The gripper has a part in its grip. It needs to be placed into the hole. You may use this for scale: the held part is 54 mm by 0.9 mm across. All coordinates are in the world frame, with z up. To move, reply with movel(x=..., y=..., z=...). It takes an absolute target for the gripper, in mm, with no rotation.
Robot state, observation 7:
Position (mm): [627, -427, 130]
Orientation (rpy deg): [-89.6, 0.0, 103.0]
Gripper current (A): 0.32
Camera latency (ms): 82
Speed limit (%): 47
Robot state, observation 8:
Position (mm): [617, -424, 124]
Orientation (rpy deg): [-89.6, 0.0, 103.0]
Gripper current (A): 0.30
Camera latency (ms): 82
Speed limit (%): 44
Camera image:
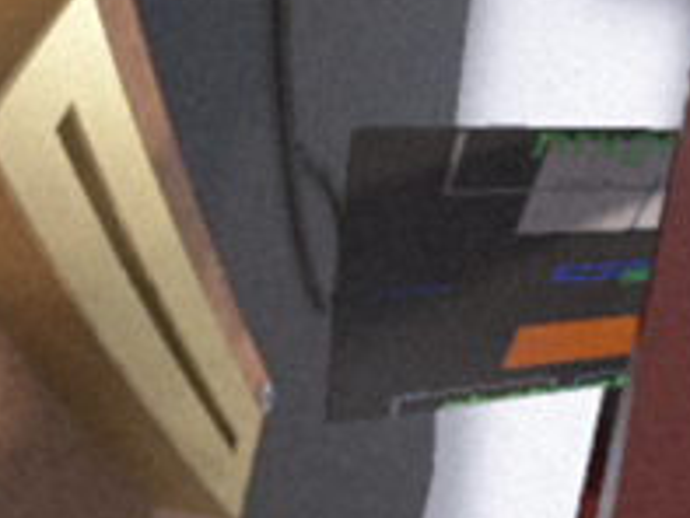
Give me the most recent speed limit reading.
44%

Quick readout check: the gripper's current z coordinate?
124

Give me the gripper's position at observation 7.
[627, -427, 130]

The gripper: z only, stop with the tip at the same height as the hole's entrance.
movel(x=617, y=-424, z=110)
